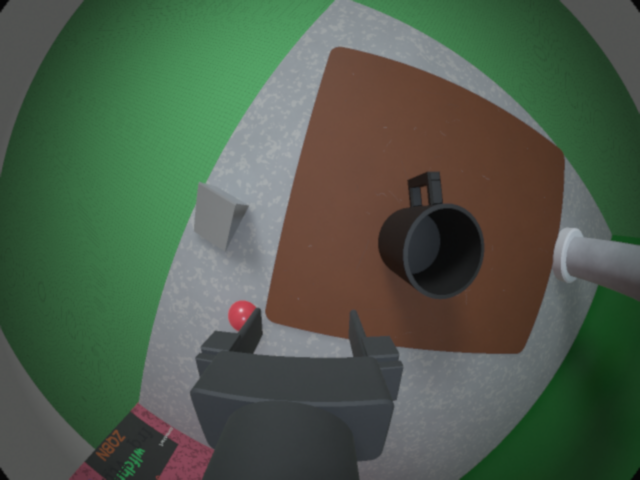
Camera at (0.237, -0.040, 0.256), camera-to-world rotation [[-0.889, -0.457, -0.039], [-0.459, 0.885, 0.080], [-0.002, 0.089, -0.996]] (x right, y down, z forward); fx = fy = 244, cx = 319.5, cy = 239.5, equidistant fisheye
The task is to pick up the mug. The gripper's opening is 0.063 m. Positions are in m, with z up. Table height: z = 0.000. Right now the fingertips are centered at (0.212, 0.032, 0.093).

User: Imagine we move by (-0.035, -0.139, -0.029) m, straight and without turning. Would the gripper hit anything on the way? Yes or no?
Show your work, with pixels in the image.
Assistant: Path of the gripper's tip: (305, 323) to (420, 181)
Height above the table: 0.093 m to 0.064 m
After 0.057 m, a finger hits the mug at (404, 252).
Answer: Yes
